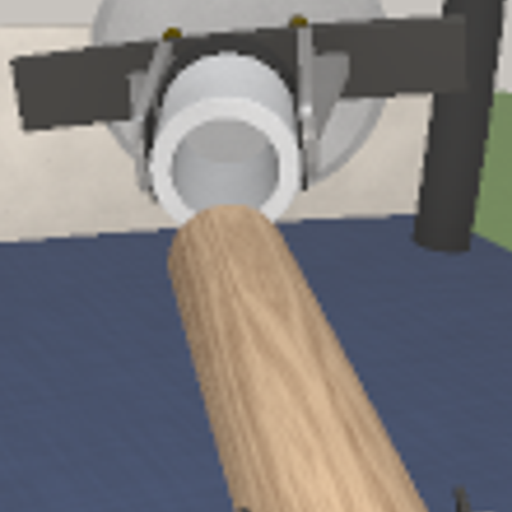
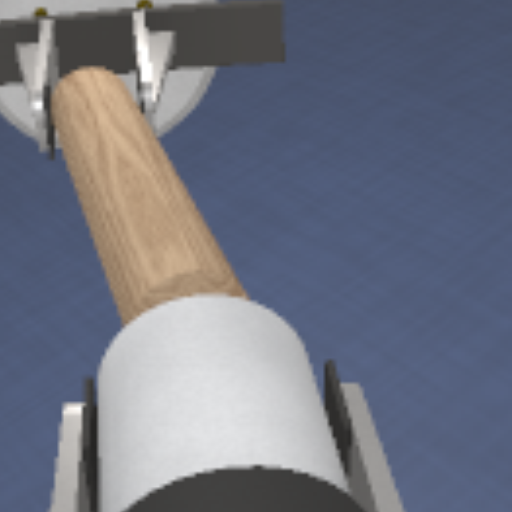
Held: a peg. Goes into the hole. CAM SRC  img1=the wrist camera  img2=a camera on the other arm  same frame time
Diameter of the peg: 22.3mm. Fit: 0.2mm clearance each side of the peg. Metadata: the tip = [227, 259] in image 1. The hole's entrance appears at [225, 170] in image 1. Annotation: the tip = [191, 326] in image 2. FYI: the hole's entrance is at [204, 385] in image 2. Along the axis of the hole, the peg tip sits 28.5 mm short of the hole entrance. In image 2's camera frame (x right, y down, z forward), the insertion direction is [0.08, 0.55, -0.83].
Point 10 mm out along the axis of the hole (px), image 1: [224, 186]
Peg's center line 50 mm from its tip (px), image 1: [275, 381]
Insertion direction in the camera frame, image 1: [-0.06, -0.55, 0.83]
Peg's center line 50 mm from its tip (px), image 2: [135, 203]
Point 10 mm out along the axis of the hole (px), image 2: [197, 347]
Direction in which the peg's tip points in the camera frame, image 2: [0.24, 0.55, -0.80]
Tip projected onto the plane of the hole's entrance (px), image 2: [207, 427]
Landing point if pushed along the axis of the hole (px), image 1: [228, 205]
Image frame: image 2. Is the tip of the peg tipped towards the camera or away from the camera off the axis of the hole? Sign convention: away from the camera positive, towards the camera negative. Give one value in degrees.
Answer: 1.7
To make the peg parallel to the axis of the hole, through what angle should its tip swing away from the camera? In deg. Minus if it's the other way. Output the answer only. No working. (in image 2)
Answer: -1.7
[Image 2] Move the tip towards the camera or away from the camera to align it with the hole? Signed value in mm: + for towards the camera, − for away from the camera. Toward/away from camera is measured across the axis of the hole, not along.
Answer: 8
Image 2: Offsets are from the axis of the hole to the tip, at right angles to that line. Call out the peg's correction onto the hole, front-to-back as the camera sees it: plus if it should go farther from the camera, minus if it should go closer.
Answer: -8 mm
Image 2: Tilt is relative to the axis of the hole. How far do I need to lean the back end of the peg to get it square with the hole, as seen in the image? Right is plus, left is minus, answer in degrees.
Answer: 8.9°
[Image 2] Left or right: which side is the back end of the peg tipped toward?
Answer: Left
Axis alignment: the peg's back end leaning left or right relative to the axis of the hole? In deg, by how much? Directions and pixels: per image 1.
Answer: Right, 8.8°
